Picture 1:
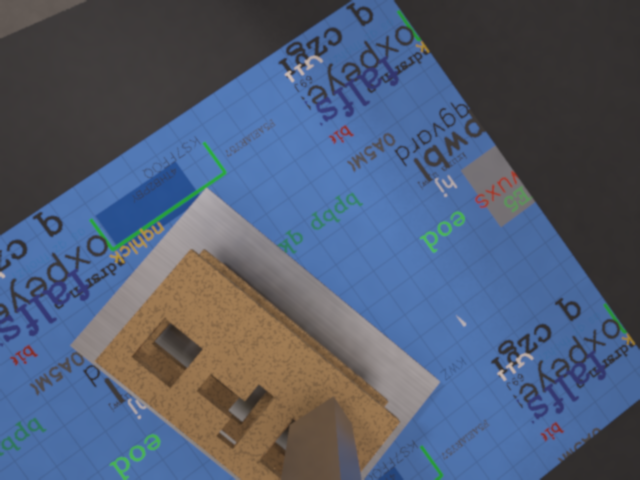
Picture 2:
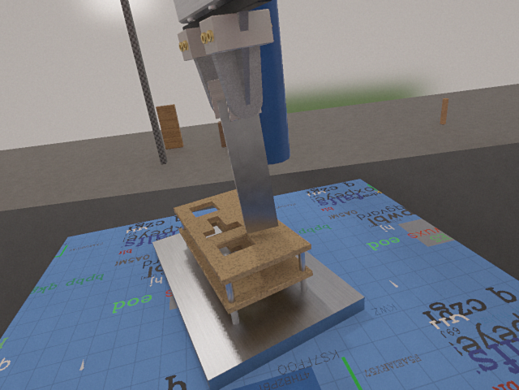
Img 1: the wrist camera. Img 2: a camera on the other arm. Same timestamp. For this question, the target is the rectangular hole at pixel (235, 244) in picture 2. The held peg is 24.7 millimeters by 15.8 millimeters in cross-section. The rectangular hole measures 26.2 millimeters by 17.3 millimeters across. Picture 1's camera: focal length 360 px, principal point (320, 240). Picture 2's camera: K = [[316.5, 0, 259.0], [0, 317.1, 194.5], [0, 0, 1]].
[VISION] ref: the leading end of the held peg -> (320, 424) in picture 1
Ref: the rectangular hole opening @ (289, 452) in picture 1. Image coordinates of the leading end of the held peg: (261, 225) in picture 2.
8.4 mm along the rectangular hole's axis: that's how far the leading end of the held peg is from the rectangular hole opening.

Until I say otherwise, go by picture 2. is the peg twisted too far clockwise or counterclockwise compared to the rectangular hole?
clockwise

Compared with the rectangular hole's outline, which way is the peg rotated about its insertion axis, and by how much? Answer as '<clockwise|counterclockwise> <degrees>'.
clockwise 16.8

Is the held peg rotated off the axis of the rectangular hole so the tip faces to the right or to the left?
Right

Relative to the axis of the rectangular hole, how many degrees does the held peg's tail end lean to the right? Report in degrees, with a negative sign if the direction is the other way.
-3.6

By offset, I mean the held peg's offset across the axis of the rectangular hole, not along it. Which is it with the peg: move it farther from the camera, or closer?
Move it closer to the camera, 7.9 mm.

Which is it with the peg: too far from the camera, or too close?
Too far from the camera, 7.9 mm.

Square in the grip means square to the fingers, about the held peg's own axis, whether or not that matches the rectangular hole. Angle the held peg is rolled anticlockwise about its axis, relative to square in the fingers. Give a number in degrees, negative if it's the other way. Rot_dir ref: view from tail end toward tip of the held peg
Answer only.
-20.8
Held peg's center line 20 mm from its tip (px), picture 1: (321, 449)
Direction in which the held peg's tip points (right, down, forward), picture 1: [0.00, 0.00, 1.00]
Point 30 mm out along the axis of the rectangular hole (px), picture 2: (230, 209)
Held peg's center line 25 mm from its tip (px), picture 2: (255, 196)
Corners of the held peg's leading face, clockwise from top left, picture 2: (244, 224), (273, 217), (278, 226), (247, 234)
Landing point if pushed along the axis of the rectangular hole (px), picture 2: (262, 234)
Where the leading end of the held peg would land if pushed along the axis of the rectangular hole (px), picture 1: (319, 416)
